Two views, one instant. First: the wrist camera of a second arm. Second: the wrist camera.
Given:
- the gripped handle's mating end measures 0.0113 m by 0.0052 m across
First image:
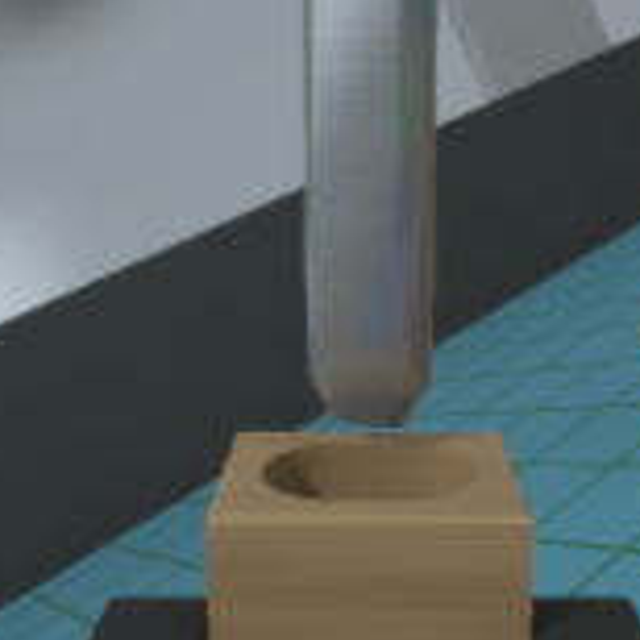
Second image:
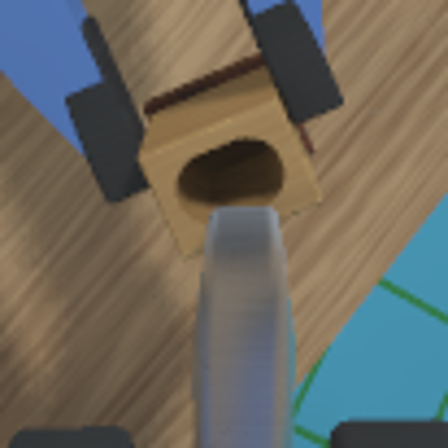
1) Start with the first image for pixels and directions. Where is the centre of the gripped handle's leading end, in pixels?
(368, 418)
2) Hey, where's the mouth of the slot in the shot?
(369, 470)
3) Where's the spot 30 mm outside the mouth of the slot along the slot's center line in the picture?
(369, 106)
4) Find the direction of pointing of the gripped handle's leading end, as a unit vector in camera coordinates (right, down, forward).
[0.00, 0.97, 0.23]
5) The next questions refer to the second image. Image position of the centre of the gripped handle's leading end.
(244, 216)
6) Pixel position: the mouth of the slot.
(230, 181)
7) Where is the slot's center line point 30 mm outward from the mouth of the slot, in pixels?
(231, 239)
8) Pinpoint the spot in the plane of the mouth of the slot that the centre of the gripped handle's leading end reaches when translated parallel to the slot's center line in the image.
(243, 211)
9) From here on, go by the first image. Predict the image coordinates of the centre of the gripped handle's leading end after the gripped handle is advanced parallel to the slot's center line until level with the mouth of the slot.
(369, 446)
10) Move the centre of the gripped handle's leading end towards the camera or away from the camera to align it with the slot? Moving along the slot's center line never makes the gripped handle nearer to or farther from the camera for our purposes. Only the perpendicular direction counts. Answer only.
Towards
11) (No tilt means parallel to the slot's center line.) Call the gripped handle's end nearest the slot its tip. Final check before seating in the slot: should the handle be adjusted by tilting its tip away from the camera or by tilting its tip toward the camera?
It should be adjusted by tilting its tip 2.6° toward the camera.
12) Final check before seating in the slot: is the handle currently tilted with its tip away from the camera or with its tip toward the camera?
It is tilted with its tip 2.6° away from the camera.
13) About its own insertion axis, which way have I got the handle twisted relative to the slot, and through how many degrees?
Clockwise, through 22.0 degrees.
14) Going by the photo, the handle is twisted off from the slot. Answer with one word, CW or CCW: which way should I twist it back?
CCW
